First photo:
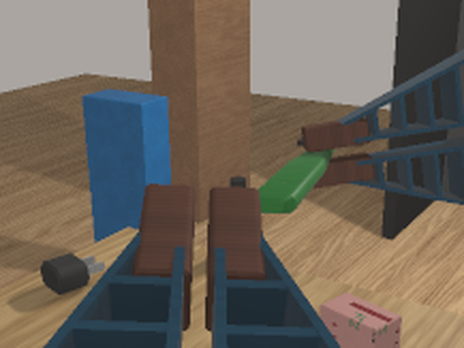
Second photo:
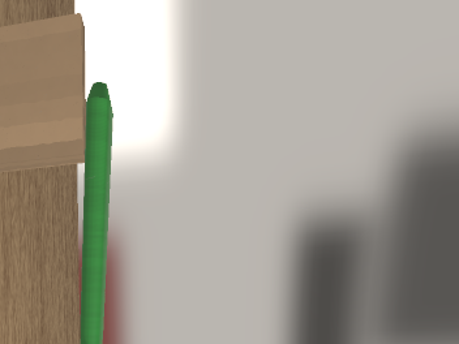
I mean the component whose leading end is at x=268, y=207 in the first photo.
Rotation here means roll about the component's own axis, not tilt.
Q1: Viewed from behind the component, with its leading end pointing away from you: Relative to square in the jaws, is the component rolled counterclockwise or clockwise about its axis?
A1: counterclockwise

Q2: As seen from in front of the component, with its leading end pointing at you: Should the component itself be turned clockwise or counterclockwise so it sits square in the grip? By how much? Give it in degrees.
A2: counterclockwise, 7°
